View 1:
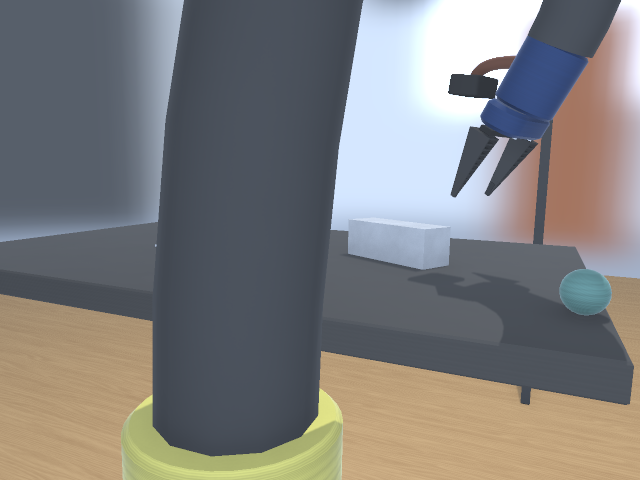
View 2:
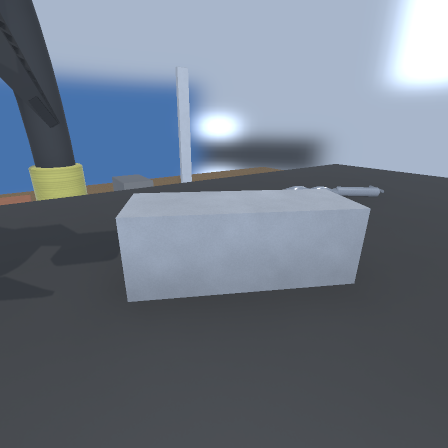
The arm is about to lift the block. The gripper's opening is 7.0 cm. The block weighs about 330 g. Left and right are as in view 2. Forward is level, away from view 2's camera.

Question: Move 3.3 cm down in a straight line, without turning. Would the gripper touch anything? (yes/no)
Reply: no
